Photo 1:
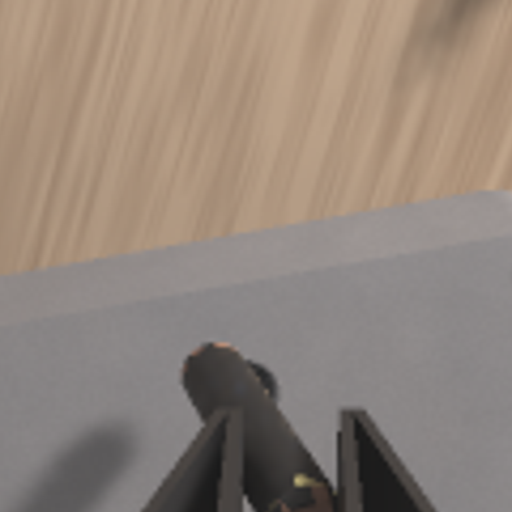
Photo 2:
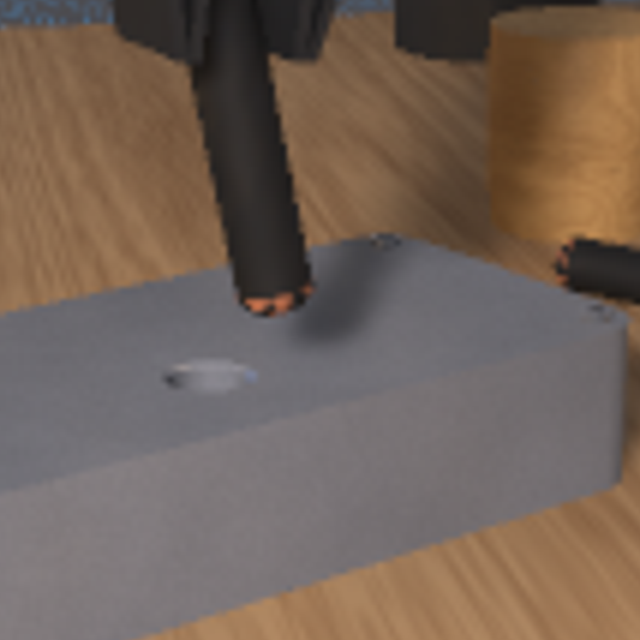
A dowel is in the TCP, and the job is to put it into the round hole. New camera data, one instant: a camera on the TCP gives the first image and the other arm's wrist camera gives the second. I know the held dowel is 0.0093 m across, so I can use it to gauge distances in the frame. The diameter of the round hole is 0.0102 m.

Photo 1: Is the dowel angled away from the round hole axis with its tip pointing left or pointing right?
left
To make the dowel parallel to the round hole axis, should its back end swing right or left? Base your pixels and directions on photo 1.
left
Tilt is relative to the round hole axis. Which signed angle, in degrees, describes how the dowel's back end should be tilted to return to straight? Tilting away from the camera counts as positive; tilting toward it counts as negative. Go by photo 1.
-2.2°
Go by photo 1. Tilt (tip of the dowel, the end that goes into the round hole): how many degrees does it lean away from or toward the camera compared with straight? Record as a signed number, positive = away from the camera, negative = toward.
-2.2°
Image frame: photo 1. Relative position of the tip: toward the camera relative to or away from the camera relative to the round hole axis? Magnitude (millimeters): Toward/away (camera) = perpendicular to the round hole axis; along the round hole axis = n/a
toward, 9.8 mm
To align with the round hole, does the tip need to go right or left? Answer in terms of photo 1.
right
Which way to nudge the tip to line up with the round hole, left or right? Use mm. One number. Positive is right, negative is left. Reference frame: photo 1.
3.8
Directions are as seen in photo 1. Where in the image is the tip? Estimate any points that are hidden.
(211, 369)
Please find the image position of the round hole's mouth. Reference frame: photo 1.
(241, 394)
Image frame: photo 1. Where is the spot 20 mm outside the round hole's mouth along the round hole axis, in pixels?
(252, 455)
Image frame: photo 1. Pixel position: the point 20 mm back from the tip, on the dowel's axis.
(250, 431)
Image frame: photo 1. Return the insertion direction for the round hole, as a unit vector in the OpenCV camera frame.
[-0.10, -0.29, 0.95]
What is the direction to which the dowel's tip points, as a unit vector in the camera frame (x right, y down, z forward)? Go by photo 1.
[-0.30, -0.29, 0.91]
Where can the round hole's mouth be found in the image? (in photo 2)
(208, 376)
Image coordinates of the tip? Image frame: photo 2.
(278, 304)
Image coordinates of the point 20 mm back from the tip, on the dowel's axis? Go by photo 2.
(245, 147)
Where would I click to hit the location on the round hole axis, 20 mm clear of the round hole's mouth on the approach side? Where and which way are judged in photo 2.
(205, 220)
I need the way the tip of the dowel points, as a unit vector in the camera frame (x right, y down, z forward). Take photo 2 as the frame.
[0.19, 0.89, 0.41]
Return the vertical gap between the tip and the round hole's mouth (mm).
11.2 mm
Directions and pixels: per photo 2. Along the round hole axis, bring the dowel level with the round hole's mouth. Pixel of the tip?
(278, 392)
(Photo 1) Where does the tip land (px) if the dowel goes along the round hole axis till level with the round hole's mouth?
(207, 338)
